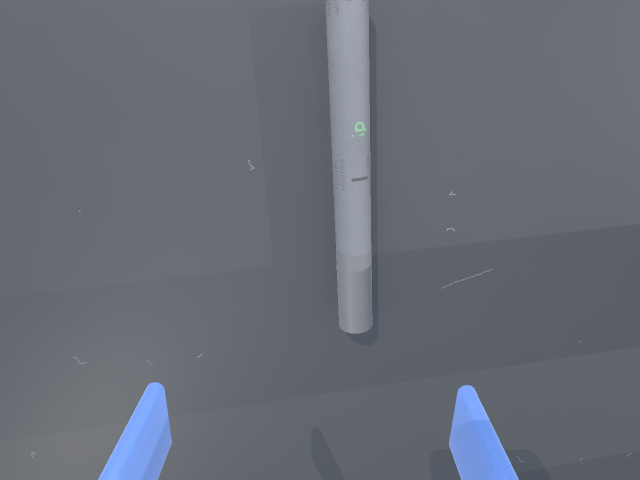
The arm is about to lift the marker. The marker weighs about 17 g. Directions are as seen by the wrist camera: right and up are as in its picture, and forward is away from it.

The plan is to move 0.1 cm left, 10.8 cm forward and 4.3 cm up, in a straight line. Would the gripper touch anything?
Yes

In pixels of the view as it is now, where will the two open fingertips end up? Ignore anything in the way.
[238, 249] and [388, 251]

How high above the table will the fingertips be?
-2.0 cm
